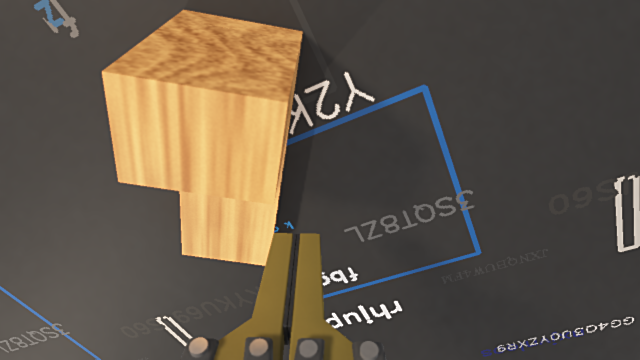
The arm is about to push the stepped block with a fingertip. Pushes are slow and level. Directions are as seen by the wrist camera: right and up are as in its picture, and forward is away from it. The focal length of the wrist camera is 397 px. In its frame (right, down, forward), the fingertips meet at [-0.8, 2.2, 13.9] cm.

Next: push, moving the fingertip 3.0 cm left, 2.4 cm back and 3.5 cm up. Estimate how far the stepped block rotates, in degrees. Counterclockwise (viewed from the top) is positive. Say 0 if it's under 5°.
11

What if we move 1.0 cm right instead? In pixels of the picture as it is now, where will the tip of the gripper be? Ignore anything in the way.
[325, 242]

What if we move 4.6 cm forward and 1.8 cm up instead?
[302, 189]
